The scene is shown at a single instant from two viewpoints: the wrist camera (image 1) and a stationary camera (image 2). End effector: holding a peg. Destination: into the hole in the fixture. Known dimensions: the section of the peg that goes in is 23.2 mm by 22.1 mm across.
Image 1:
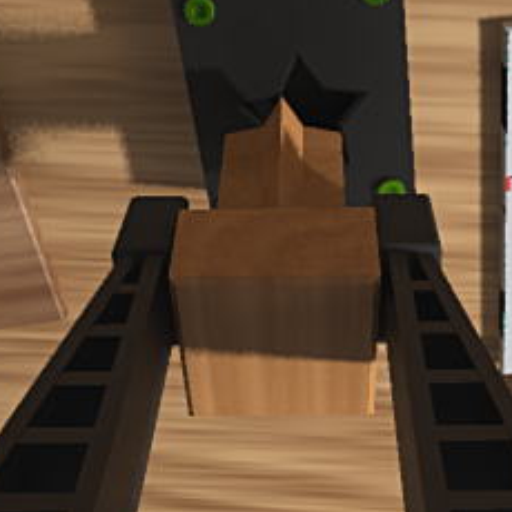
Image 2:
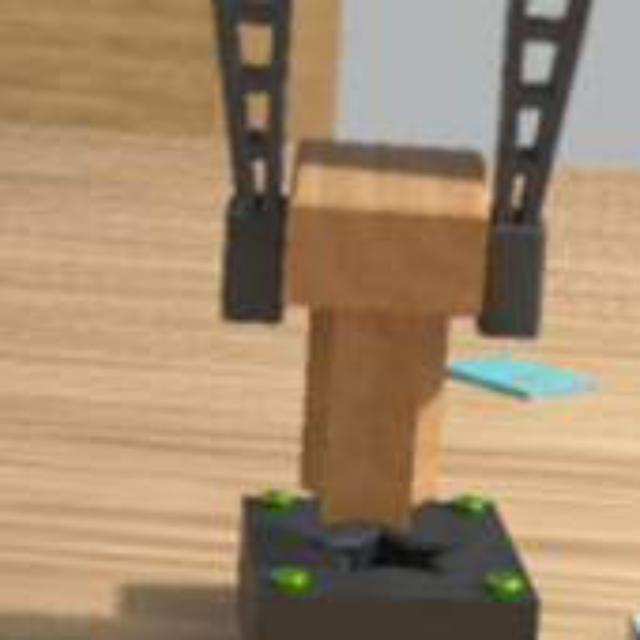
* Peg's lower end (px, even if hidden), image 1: (283, 147)
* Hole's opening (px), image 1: (303, 119)
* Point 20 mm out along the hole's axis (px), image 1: (303, 158)
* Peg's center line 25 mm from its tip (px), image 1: (281, 222)
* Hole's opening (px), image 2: (387, 551)
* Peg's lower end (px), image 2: (366, 504)
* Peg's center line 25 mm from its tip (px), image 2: (376, 366)
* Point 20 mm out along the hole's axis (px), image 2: (394, 436)
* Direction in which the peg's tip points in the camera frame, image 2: [-0.07, 0.95, 0.30]
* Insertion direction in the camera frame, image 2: [-0.07, 0.99, 0.14]
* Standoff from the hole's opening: 9 mm
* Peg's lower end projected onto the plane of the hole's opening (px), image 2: (363, 555)
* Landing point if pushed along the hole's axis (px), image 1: (284, 131)

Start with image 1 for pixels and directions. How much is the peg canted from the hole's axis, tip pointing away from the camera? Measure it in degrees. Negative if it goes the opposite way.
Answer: -10

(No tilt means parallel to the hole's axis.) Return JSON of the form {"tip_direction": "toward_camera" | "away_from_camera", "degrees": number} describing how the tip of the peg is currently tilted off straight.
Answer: {"tip_direction": "toward_camera", "degrees": 10}

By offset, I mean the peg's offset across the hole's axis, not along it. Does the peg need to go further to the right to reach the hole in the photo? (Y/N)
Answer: Y

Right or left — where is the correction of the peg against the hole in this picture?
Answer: Right

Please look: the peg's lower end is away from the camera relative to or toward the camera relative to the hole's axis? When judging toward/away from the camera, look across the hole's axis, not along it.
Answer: Away

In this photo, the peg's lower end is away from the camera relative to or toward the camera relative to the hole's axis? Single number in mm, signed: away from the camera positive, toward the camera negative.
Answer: 3

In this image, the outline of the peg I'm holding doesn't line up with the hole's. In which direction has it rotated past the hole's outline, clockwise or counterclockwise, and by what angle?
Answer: Clockwise, 6°.

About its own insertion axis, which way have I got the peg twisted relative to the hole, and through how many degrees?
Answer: Clockwise, through 6 degrees.

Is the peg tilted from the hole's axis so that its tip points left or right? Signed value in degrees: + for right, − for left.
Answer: -1

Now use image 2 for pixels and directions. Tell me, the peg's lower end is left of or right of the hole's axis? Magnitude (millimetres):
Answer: 4 mm left

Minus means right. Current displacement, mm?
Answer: 4 mm

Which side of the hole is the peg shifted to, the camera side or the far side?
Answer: The camera side, 3 mm.

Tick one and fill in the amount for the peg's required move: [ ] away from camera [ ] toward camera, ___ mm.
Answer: Away from camera, 3 mm
